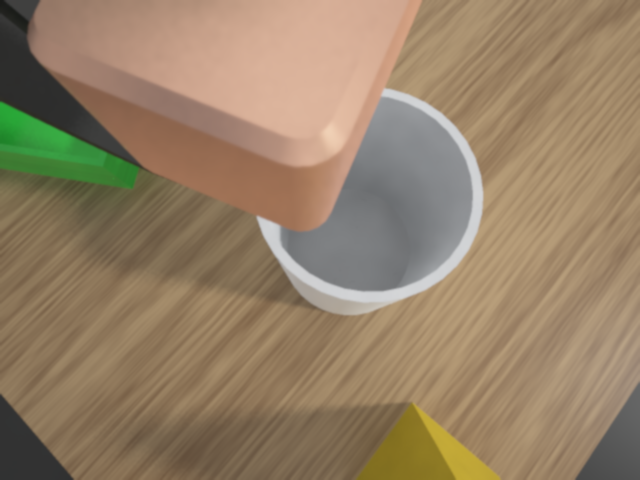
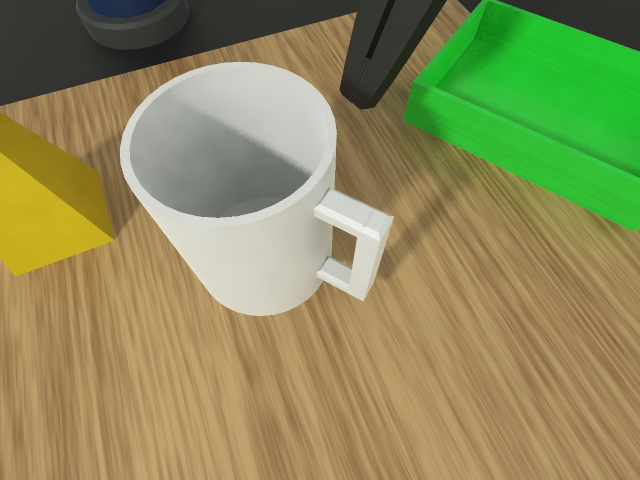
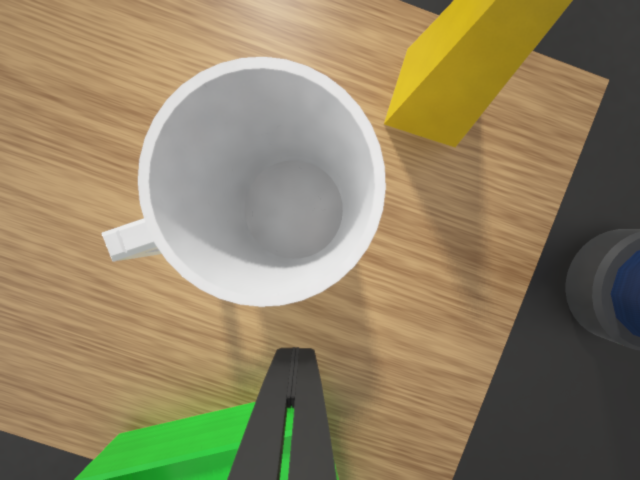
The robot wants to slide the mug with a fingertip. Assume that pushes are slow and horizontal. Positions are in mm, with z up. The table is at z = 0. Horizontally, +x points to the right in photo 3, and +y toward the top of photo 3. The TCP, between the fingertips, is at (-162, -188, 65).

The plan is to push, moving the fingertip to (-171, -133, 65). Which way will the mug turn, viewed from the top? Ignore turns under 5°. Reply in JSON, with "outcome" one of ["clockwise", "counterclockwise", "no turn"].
{"outcome": "no turn"}

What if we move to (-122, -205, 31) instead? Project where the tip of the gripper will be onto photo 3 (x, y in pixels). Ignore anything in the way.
(362, 349)

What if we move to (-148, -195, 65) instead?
(325, 365)

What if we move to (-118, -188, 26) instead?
(367, 321)

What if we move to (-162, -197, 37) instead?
(300, 342)
